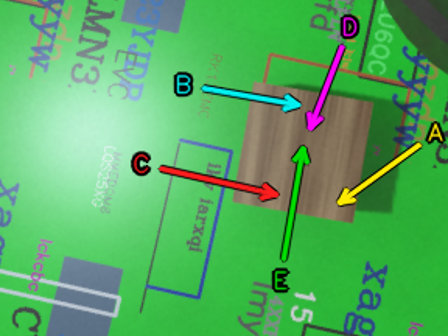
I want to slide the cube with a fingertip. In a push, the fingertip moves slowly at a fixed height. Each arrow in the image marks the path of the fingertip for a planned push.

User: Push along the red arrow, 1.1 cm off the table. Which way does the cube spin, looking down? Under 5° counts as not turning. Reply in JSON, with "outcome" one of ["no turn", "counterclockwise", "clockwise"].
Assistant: {"outcome": "counterclockwise"}
